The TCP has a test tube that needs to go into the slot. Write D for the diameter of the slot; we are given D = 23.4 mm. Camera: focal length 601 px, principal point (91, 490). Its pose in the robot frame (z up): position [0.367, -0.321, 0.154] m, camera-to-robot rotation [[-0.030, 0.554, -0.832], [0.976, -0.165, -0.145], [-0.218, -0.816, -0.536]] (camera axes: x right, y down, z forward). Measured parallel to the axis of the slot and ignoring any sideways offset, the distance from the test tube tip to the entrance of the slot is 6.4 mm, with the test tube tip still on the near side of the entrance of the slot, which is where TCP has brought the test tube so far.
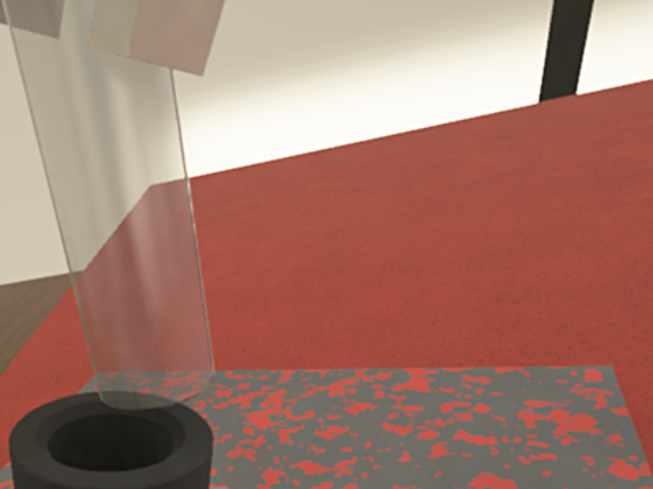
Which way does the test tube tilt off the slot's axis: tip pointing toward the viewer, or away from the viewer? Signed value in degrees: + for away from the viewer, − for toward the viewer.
-1
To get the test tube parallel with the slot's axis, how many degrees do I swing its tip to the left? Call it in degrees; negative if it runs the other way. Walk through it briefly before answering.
Tip at (157, 387)
50 mm back along its center line: (95, 64)
If it were straight, that would be at (167, 51)
The difference has a component of 72.3 px to the left
At about 7.19 px/mm, that's 72.3 / 7.19 = 10.1 mm
Its back end leans asin(10.1 / 50) = 12° that way, so its tip points to the right
So: 12
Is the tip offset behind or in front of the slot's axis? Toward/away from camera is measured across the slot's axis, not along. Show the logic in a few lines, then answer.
Tip at (157, 387), slot at (110, 432)
Gap along the axis ≈ 6.4 mm
Pushed straight in, it lands at (156, 418)
Its miss has a component of 13.8 px away from the viewer
Scale that way ≈ 2.51 px/mm
Offset = 13.8 / 2.51 = 5.5 mm
So: Behind
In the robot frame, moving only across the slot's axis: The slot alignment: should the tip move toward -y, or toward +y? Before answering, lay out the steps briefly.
Move to the right ≈ -8.5 mm, along [0.03, 0.98, -0.19]
Move away from the viewer ≈ -5.5 mm, along [-1.00, 0.03, 0.00]
y: -8.5 × 0.98 + -5.5 × 0.03 = -8.5 mm
So: -y
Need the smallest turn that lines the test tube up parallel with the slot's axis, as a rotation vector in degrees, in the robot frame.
[-12, 2, 0]
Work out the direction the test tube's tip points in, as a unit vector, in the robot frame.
[0.02, 0.01, -1.00]
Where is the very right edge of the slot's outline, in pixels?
(174, 432)
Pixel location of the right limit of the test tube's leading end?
(209, 377)
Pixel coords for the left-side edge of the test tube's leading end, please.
(106, 397)
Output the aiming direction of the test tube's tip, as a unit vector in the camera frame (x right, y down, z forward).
[0.23, 0.83, 0.51]
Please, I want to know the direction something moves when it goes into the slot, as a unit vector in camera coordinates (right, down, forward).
[0.03, 0.83, 0.56]
